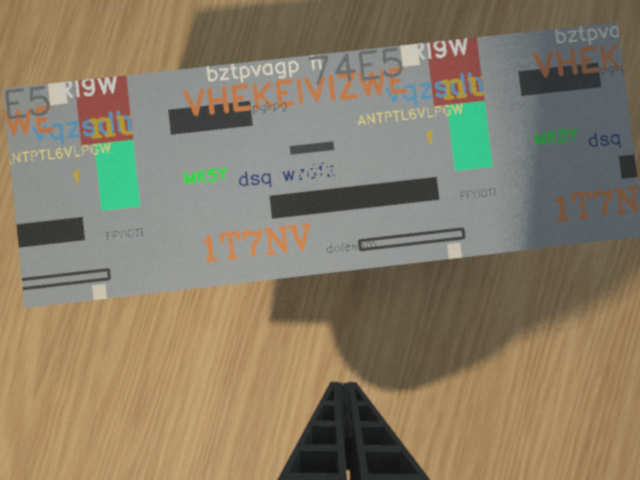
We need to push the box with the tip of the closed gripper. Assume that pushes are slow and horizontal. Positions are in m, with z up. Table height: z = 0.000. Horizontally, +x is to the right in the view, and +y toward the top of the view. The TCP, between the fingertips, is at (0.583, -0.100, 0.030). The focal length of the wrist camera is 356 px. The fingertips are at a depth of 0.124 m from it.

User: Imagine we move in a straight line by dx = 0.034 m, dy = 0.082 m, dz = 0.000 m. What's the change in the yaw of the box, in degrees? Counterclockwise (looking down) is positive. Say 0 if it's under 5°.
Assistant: 19

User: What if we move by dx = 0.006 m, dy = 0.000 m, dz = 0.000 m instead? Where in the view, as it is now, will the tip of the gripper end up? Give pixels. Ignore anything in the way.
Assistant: (358, 397)
